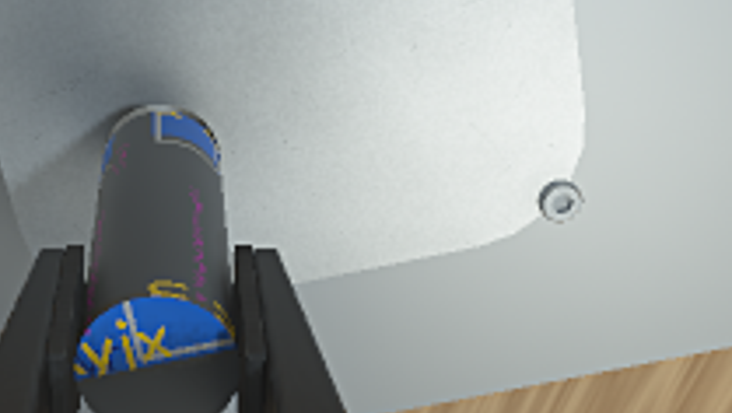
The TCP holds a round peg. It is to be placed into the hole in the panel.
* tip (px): (161, 167)
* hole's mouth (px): (161, 159)
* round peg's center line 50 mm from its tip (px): (158, 326)
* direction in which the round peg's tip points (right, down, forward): [0.00, -0.40, 0.92]
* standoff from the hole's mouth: 10 mm
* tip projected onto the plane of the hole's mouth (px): (162, 143)

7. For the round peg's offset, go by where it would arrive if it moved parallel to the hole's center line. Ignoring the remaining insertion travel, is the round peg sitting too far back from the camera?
No.

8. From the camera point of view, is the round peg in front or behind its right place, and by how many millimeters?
In front, 3 mm

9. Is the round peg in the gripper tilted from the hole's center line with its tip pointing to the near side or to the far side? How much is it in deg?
0.0°

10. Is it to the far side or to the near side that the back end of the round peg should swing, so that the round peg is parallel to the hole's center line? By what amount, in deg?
0.0°
